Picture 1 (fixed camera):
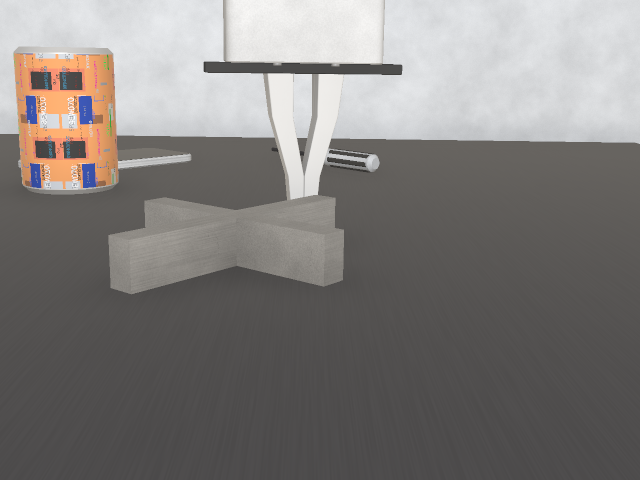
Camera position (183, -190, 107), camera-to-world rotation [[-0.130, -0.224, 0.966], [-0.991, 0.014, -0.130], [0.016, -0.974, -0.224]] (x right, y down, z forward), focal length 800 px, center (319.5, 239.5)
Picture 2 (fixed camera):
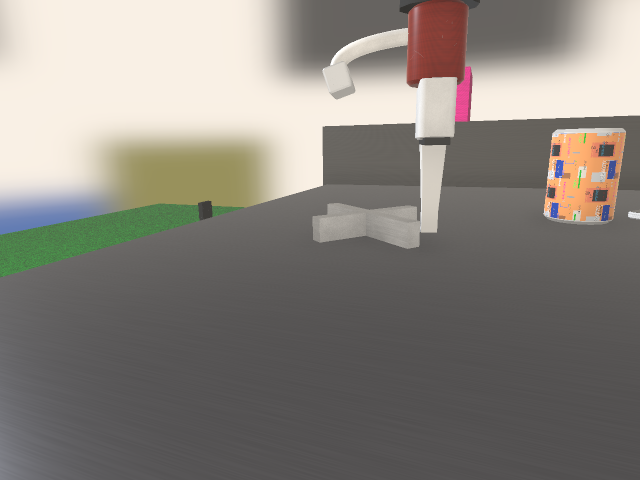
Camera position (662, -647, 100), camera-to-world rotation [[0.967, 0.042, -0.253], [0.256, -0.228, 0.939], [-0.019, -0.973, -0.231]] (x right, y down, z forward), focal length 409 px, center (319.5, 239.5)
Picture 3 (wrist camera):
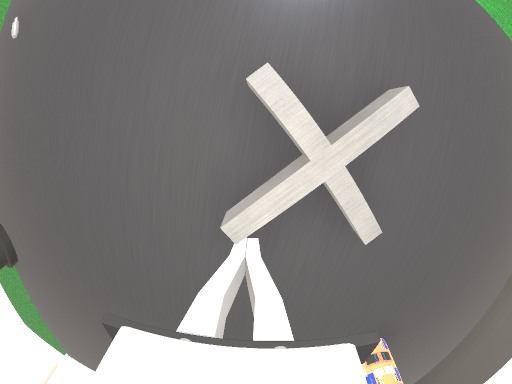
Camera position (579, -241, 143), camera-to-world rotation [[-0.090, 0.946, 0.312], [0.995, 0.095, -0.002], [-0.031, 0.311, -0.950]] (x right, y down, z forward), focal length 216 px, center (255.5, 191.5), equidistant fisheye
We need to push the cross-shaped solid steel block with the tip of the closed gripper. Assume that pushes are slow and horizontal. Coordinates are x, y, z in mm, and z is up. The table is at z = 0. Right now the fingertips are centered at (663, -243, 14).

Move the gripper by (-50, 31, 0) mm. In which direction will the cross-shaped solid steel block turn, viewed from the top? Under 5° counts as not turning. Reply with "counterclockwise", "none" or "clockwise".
clockwise

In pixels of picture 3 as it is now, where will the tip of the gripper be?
(302, 183)
